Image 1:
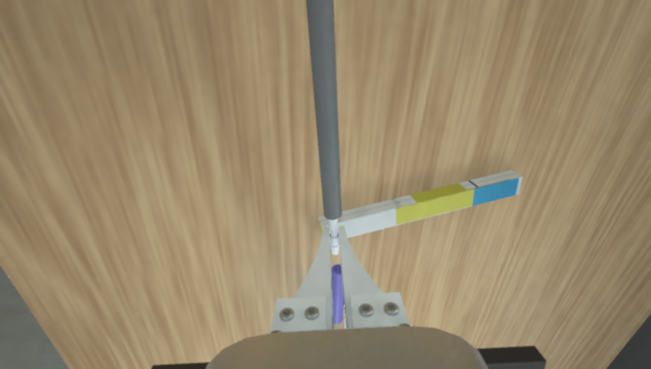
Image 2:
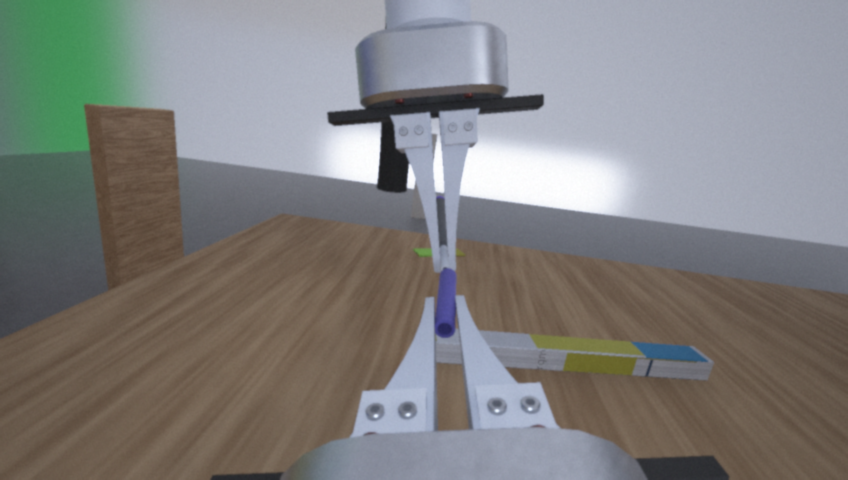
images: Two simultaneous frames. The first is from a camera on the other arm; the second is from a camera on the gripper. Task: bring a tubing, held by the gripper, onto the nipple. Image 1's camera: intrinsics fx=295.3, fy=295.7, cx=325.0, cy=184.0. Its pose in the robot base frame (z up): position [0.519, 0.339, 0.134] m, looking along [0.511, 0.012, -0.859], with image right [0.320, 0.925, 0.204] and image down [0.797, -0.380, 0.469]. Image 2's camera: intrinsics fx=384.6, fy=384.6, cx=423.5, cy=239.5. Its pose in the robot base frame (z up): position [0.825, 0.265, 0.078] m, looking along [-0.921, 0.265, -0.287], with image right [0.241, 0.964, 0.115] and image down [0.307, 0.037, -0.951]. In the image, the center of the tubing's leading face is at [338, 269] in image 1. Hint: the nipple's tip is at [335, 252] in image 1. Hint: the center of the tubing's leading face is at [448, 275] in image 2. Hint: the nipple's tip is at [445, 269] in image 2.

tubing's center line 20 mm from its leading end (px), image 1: [337, 290]
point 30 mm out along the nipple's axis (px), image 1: [337, 285]
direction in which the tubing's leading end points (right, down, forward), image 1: [0.00, -0.85, -0.53]
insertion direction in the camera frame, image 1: [-0.06, -0.83, -0.56]
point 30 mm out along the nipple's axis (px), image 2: [447, 296]
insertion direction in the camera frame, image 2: [0.02, -0.36, 0.93]
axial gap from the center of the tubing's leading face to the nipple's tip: 0.012 m
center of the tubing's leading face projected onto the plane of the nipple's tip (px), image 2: [447, 265]
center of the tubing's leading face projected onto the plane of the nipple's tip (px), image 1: [337, 254]

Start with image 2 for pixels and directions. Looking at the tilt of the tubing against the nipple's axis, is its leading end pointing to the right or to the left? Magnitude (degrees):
4° right

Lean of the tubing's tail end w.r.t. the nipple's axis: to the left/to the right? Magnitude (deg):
4° left

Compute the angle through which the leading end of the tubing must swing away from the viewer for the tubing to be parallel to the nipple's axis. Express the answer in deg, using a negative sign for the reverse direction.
-2

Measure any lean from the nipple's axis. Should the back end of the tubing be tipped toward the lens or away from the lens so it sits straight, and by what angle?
Away from the lens, 2°

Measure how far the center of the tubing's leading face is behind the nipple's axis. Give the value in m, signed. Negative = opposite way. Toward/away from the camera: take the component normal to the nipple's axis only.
-0.002

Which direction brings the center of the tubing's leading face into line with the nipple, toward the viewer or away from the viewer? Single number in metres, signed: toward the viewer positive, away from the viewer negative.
-0.002

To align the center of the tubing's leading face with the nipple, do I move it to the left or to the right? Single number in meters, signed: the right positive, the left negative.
-0.001

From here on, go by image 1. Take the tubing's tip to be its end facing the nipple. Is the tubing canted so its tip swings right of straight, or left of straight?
Right

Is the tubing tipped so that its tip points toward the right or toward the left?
Its tip points toward the right.
